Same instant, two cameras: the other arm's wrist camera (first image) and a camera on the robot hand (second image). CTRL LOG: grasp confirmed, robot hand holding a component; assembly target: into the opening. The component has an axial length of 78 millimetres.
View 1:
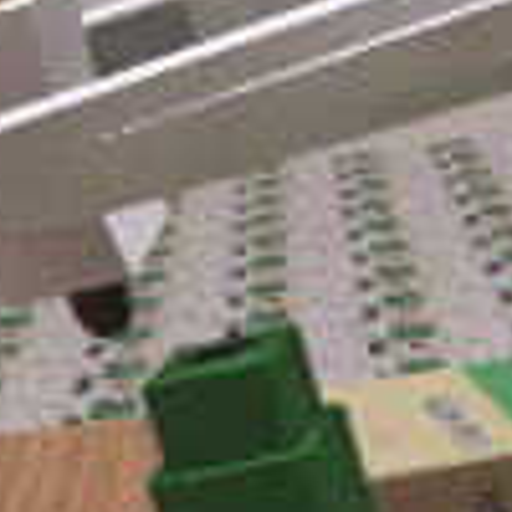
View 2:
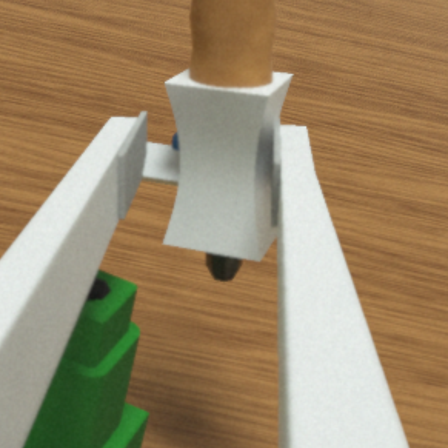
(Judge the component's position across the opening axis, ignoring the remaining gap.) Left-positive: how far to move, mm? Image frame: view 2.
21.4 mm

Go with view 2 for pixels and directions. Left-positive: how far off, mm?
-21.4 mm

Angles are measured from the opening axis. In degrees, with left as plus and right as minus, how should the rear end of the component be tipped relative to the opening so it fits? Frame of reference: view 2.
-11°

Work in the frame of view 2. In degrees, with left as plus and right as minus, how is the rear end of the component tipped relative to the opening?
+11°

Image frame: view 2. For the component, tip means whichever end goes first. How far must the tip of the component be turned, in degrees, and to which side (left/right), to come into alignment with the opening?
11 degrees, left

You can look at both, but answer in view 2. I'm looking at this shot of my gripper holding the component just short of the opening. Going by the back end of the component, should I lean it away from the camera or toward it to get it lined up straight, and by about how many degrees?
Toward the camera, 3°

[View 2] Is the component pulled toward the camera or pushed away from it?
pushed

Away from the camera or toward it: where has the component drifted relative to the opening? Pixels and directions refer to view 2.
Away from it

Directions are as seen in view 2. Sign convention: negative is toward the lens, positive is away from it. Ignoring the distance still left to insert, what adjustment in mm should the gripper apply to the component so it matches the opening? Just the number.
-10.2
